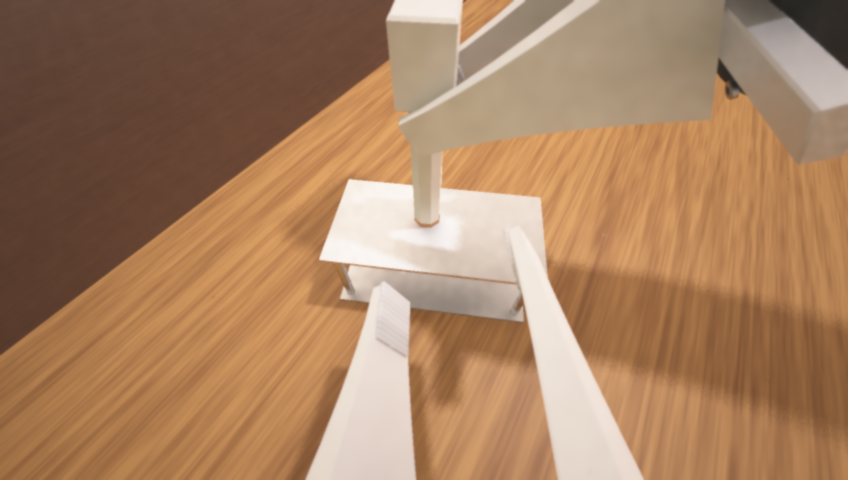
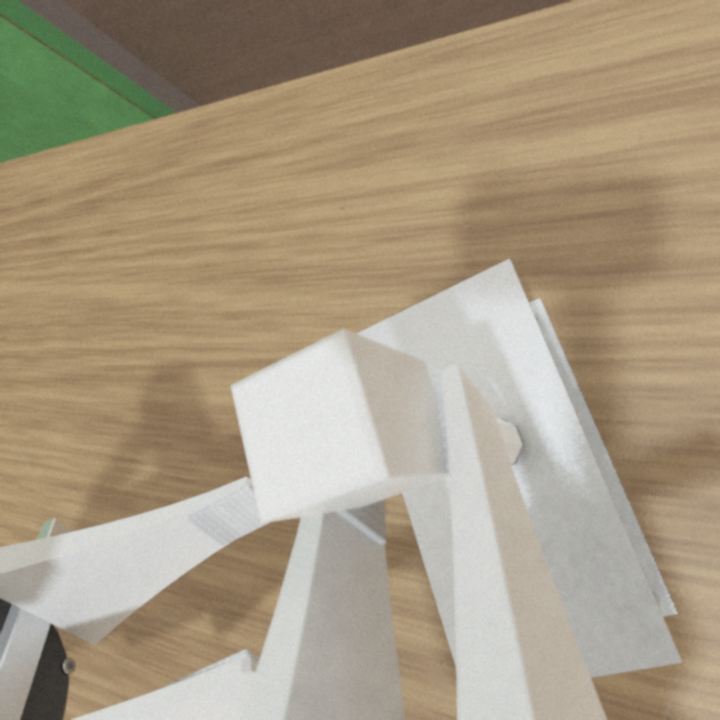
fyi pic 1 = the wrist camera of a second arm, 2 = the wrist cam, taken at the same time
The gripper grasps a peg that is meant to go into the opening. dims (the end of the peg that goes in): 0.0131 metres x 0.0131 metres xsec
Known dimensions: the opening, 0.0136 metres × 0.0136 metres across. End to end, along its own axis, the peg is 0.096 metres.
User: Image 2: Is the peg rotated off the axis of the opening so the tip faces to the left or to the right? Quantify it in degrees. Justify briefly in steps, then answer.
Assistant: Tip at (496, 443)
50 mm back along its center line: (430, 437)
If it were straight, that would be at (431, 437)
The difference has a component of 1.6 px to the left
At about 4.66 px/mm, that's 1.6 / 4.66 = 0.3 mm
Its tail end leans asin(0.3 / 50) = 0° that way
=> 0°
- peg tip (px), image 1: (427, 213)
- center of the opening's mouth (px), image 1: (427, 217)
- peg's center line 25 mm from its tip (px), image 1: (427, 180)
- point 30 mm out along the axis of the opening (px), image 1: (427, 177)
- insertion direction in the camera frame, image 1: [0.01, 0.56, 0.83]
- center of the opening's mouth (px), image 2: (499, 443)
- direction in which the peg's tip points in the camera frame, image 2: [0.48, 0.15, 0.86]
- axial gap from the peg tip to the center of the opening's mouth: 3.0 mm
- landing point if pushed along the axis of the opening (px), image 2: (499, 443)
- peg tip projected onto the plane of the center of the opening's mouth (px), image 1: (427, 217)
